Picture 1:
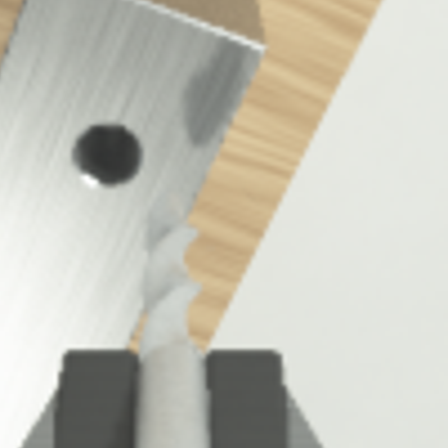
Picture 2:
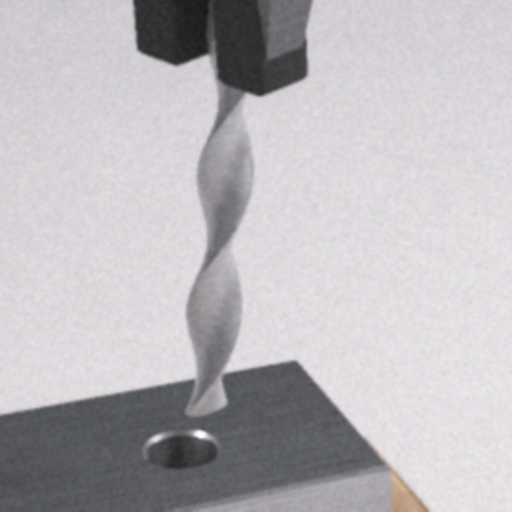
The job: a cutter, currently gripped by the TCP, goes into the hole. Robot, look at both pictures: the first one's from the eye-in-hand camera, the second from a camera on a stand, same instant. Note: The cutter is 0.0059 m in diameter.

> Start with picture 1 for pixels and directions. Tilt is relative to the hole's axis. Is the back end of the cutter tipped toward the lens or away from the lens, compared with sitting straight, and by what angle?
Toward the lens, 6.1°
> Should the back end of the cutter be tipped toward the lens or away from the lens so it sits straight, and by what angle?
Away from the lens, 6.1°
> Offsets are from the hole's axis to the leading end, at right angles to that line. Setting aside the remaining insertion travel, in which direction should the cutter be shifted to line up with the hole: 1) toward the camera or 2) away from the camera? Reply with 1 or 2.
1
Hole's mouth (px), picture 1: [107, 155]
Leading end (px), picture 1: [171, 212]
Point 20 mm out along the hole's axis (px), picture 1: [98, 232]
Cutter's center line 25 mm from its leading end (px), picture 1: [171, 302]
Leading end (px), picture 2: [206, 407]
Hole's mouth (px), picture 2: [182, 449]
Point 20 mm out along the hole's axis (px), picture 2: [179, 280]
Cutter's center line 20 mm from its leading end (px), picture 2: [220, 225]
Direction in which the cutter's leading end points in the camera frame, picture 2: [-0.10, 0.97, 0.21]
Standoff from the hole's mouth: 9.0 mm
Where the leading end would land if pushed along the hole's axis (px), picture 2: [207, 484]
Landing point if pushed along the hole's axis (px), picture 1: [171, 178]
